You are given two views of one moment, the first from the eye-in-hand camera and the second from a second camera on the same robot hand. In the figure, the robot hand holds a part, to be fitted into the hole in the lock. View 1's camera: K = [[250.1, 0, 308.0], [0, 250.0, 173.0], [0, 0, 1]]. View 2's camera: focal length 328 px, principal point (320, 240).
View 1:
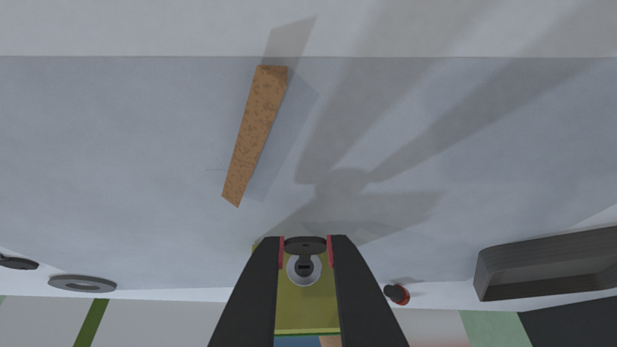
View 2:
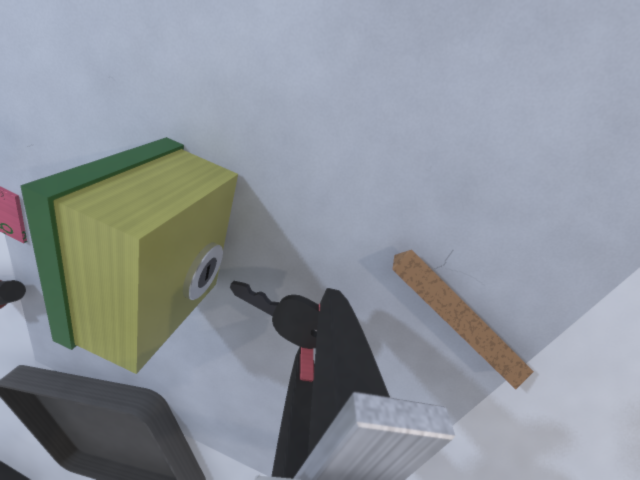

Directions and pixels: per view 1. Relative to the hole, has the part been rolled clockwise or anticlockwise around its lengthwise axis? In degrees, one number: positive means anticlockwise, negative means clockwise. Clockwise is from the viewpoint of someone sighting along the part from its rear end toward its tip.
0
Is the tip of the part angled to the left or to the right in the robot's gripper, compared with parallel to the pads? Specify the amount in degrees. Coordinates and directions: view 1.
Left, 2°
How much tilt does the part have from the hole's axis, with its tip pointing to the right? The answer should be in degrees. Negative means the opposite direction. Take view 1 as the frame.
-2
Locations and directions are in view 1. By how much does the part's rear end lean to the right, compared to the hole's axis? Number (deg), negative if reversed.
2
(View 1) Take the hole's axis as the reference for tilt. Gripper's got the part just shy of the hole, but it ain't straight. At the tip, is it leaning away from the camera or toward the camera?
Away
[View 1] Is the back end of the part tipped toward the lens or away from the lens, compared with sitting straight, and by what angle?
Toward the lens, 4°
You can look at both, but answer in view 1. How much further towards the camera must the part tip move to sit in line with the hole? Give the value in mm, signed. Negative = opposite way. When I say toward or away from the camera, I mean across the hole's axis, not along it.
-0.2
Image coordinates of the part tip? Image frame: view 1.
(303, 262)
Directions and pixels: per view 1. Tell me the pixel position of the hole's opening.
(304, 266)
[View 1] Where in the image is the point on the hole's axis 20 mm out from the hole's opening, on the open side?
(303, 256)
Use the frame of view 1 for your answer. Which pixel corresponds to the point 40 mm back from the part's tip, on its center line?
(305, 241)
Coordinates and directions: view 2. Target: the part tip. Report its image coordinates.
(231, 284)
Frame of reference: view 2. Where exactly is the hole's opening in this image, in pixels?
(207, 272)
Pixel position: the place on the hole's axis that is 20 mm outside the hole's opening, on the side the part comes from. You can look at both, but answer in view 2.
(251, 292)
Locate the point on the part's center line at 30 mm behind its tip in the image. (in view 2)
(296, 319)
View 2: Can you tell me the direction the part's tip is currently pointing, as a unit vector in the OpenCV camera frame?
[-0.88, -0.46, 0.08]
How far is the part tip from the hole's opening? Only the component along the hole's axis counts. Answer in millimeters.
11.0 mm
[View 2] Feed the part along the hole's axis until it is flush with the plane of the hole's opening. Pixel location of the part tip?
(207, 272)
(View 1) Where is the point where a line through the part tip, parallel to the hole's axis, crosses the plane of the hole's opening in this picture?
(304, 267)
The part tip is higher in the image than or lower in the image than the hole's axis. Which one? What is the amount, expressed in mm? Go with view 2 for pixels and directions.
Lower, 0.1 mm
